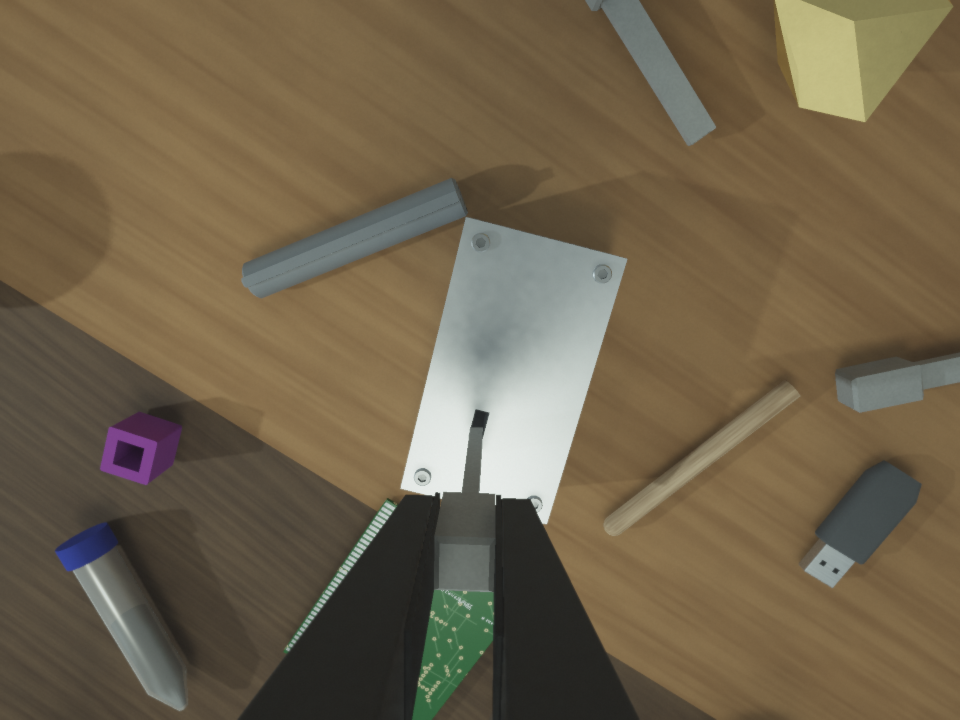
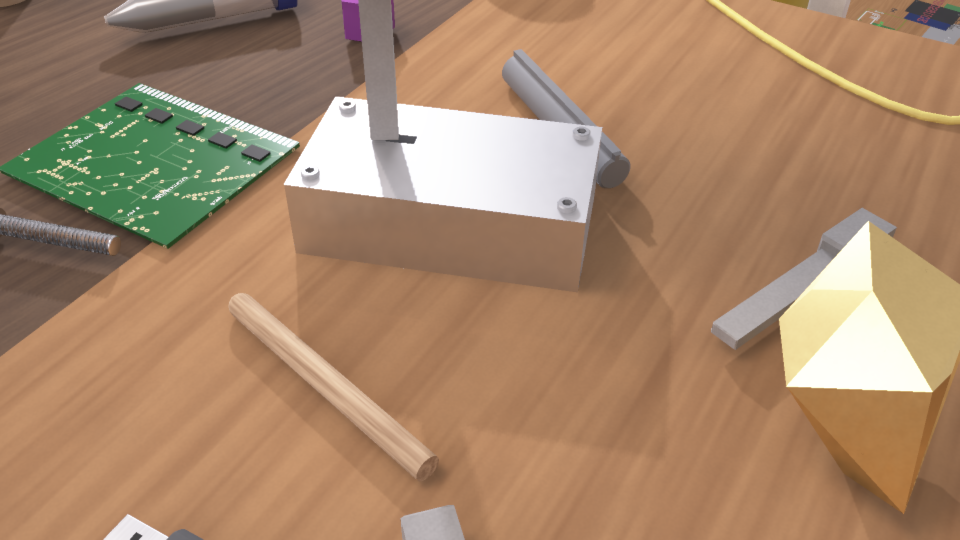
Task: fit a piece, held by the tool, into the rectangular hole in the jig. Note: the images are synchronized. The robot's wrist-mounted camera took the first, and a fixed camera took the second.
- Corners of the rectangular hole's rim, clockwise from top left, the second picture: (389, 132), (417, 136), (414, 144), (385, 141)
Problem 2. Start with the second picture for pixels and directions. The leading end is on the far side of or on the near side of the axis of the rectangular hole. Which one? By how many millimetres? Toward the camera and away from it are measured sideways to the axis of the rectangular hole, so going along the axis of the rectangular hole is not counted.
1.1 mm to the far side
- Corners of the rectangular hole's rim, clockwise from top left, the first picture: (475, 408), (489, 412), (482, 439), (468, 436)
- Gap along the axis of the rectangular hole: 0.2 mm
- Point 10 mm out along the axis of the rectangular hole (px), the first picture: (477, 436)
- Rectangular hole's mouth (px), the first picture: (479, 424)
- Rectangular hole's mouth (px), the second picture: (401, 138)
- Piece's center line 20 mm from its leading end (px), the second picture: (380, 74)
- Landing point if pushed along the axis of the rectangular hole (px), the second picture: (384, 137)
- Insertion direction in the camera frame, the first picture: [0.03, -0.22, 0.97]
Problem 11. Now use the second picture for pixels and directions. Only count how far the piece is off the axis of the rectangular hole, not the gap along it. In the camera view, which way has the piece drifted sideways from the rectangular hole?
To the left
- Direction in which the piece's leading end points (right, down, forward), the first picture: [0.03, -0.22, 0.97]
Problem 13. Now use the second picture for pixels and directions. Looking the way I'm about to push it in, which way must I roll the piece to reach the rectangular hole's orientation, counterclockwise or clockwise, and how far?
Clockwise, 13°.
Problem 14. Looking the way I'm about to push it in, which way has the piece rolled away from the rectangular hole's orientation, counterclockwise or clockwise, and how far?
Counterclockwise, 13°.
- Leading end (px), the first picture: (476, 440)
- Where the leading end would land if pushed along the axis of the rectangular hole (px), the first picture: (476, 439)
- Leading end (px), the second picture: (384, 137)
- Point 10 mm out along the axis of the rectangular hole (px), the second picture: (399, 108)
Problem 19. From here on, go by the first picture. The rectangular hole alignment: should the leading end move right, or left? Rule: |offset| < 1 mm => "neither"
neither
